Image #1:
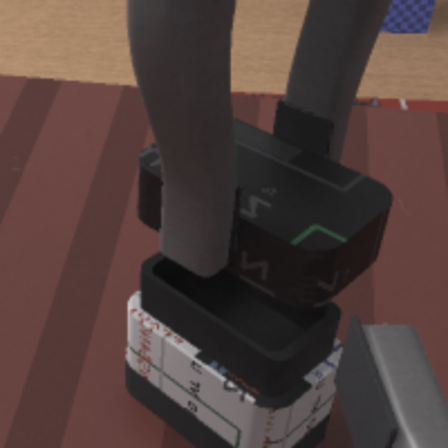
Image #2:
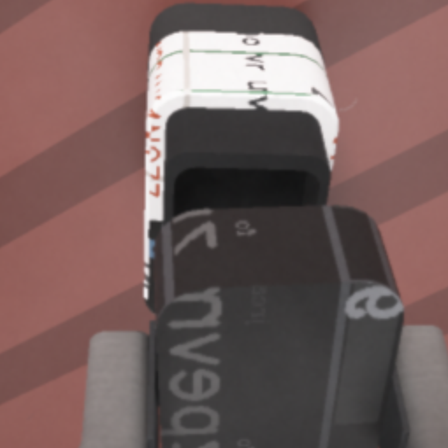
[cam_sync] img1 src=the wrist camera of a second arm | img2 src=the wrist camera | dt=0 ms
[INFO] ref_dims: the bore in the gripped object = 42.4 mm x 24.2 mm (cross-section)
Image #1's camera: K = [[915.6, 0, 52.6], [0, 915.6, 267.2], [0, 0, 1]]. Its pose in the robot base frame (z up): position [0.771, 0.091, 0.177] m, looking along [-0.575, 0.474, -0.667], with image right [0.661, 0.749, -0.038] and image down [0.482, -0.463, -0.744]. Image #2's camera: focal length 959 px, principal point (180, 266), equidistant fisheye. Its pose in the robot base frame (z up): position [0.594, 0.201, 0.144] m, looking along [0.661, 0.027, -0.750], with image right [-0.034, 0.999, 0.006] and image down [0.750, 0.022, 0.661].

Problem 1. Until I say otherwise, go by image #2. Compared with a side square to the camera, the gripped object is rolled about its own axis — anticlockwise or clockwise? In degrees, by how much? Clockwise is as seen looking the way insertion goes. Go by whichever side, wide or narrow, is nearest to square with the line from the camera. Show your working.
Across its leading end, its midline runs from (157, 347) to (364, 338)
Square to the camera, that would run from (159, 358) to (365, 328)
So it's rolled about 8° clockwise
So: clockwise, 8 deg
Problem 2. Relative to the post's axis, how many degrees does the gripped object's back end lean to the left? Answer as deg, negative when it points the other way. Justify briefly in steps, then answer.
Leading end at (262, 343)
10 mm back along its center line: (270, 399)
If it were straight, that would be at (267, 399)
The difference has a component of 2.9 px to the right
At about 7.89 px/mm, that's 2.9 / 7.89 = 0.4 mm
Its back end leans asin(0.4 / 10) = 2° that way, so its leading end points to the left
So: -2
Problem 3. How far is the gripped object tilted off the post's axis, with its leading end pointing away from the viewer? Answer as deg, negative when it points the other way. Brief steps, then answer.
If it were straight, the gripped object would be seen about 46° from end-on
It's seen about 46° from end-on
Its back end leans 46 - 46 = 0°
So: 0
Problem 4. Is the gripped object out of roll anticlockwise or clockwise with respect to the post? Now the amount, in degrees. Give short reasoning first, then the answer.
Across its leading end, its midline runs from (157, 347) to (364, 338)
Matched to the post, that would run from (157, 344) to (364, 342)
So it's rolled about 3° anticlockwise
So: anticlockwise, 3 deg
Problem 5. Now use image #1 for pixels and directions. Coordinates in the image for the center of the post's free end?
(237, 288)
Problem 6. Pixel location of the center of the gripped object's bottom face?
(253, 232)
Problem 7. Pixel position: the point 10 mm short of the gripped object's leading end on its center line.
(259, 192)
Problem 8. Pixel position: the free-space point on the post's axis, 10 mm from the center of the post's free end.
(242, 253)
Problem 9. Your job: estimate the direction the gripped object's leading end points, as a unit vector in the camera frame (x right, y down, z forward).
[0.02, 0.77, 0.64]
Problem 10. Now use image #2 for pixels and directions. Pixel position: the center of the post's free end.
(239, 269)
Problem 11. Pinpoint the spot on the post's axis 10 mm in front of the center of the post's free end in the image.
(242, 317)
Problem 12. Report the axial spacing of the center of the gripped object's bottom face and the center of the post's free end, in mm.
14.6 mm
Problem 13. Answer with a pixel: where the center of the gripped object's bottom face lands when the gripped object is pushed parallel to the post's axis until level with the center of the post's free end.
(255, 271)
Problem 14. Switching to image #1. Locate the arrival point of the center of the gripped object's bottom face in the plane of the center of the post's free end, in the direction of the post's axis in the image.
(246, 283)
